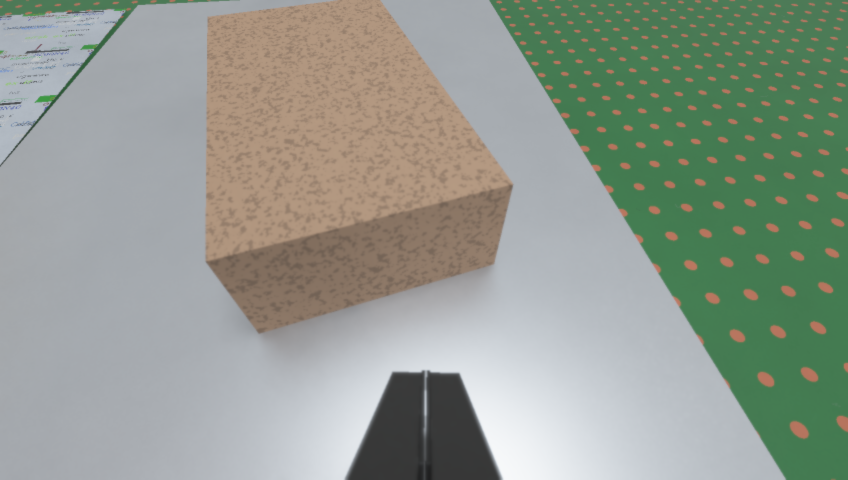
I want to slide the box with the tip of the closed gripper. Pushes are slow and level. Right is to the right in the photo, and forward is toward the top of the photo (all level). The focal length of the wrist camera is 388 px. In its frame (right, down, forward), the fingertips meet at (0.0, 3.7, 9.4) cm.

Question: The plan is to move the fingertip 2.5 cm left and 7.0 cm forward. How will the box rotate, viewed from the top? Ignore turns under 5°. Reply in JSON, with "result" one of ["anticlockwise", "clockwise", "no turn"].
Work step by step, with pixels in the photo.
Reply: The push goes from (425, 393) to (356, 192).
In the photo, it goes mostly up.
The center of mass is at (331, 124). Projected to the push's height, it's at (327, 105).
The push's line passes through the center of mass.
Pushing up, through the center of mass, slides it with almost no turn.
Answer: {"result": "no turn"}

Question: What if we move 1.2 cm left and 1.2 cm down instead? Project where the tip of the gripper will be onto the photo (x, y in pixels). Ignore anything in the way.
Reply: (379, 407)

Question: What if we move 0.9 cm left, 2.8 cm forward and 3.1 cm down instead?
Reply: (399, 341)

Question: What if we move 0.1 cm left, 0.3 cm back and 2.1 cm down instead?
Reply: (422, 427)

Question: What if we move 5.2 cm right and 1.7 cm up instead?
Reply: (674, 366)

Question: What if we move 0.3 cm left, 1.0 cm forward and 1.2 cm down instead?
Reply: (413, 370)

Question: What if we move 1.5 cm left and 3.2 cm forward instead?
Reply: (375, 280)
